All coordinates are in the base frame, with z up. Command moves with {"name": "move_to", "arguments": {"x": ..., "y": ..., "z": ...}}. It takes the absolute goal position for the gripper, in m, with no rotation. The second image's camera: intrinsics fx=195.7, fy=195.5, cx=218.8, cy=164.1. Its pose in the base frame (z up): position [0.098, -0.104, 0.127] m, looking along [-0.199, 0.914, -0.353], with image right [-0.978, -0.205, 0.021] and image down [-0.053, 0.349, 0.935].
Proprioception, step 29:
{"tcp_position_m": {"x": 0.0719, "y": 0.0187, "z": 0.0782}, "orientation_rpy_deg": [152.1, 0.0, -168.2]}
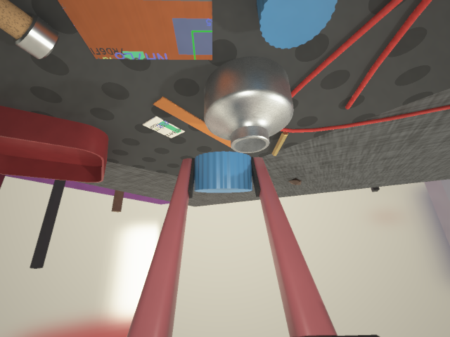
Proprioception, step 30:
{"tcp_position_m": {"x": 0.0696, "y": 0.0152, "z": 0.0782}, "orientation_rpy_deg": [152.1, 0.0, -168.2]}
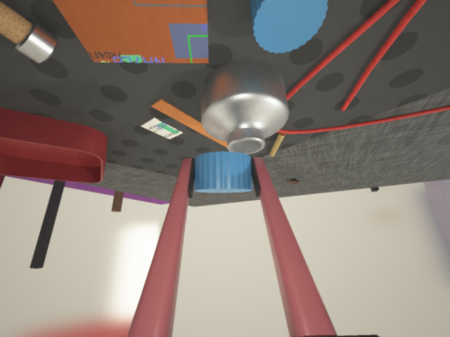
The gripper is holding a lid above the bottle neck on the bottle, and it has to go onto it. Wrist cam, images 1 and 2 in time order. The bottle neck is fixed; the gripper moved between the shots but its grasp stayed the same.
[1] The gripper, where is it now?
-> {"x": 0.0696, "y": 0.0152, "z": 0.0782}

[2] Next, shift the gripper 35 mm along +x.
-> {"name": "move_to", "arguments": {"x": 0.1046, "y": 0.0152, "z": 0.0782}}

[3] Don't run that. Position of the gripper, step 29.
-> {"x": 0.0719, "y": 0.0187, "z": 0.0782}

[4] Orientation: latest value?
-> [152.1, 0.0, -168.2]
